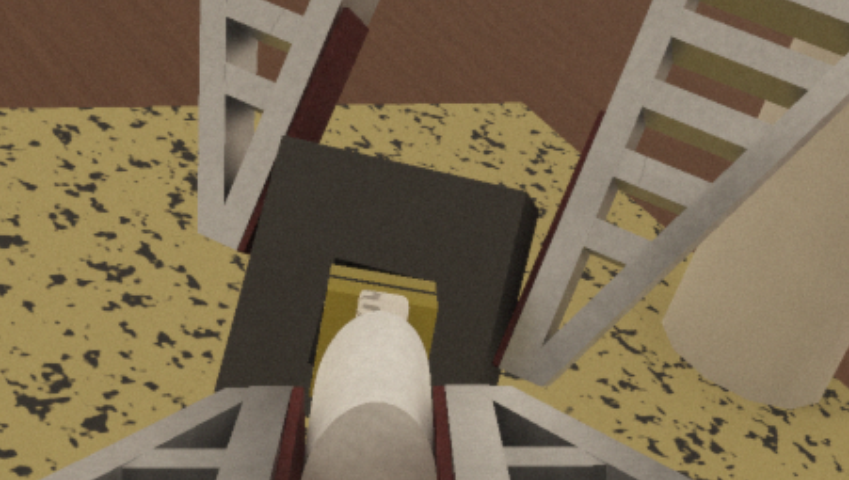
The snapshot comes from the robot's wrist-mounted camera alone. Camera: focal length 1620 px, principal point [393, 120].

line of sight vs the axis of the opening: 11°
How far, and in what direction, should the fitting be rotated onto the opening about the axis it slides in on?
3 degrees clockwise
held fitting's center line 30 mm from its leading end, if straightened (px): [302, 297]
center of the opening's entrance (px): [372, 323]
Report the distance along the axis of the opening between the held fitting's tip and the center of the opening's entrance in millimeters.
Unclear from nearly end-on: roughly 0 to 18 mm. A look from the side would settle it.
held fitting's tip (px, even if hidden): [374, 321]
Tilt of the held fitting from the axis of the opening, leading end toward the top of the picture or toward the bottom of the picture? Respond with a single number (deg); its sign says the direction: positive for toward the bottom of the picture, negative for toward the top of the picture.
-20
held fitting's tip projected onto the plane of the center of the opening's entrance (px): [400, 330]
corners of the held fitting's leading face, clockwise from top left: [333, 266], [432, 282], [414, 377], [317, 360]
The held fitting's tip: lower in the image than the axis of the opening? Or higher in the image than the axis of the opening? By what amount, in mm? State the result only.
lower, 0.8 mm
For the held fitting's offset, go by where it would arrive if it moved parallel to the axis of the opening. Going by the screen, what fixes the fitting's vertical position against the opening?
Bring it higher
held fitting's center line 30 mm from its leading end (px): [369, 436]
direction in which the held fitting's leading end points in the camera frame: [0.00, -0.16, 0.99]
